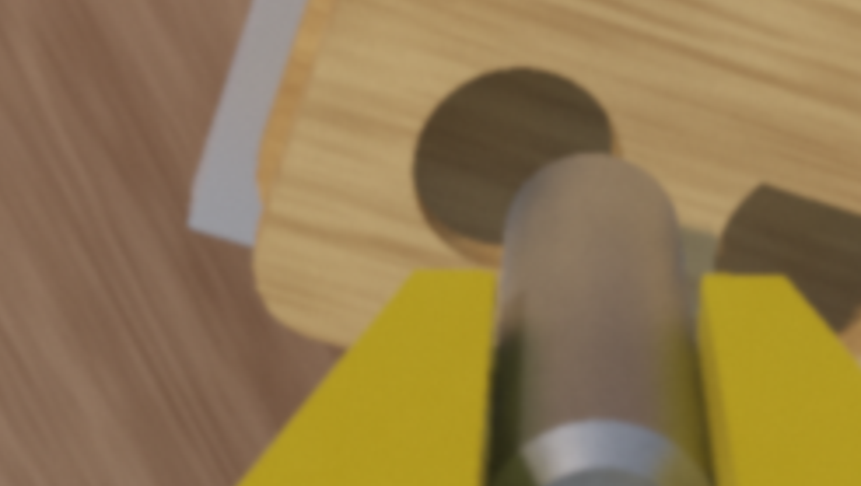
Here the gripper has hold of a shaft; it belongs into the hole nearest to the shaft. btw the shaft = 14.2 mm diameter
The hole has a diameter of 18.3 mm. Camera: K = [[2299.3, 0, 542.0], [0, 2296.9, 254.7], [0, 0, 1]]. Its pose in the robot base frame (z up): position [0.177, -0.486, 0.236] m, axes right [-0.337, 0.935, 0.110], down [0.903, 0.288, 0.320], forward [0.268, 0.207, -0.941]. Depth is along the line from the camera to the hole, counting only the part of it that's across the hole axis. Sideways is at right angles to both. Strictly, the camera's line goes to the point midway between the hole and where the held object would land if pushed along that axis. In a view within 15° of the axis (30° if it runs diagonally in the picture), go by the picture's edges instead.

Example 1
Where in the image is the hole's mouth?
[517, 170]

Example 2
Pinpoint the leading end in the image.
[592, 228]

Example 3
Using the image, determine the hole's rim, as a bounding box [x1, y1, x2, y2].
[411, 67, 622, 269]

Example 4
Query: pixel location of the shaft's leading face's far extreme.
[612, 283]

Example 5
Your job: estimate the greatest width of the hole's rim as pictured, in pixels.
212 px

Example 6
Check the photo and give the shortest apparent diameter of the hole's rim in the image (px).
201 px

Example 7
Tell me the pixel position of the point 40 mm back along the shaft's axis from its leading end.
[598, 435]

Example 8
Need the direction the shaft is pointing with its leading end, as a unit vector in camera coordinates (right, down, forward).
[0.01, -0.35, 0.94]

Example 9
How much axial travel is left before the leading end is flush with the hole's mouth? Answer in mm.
11.8 mm

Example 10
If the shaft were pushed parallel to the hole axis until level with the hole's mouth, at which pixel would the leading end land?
[574, 186]

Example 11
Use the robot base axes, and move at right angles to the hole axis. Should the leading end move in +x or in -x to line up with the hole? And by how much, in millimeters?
+x, 0.1 mm

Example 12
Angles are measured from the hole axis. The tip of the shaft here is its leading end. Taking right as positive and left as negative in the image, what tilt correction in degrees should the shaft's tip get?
-7.0°

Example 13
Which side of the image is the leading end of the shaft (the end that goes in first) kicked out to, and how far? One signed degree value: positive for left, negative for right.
-7.0°

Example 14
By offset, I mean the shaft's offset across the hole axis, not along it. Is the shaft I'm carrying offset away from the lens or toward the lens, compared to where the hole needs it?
It's offset away from the lens.

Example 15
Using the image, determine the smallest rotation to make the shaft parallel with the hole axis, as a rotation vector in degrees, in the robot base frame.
[-6, -4, 0]

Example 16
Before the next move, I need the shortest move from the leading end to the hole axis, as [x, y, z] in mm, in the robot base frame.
[0.1, -5.2, 0.0]

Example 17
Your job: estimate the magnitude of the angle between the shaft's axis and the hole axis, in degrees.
7.1 degrees
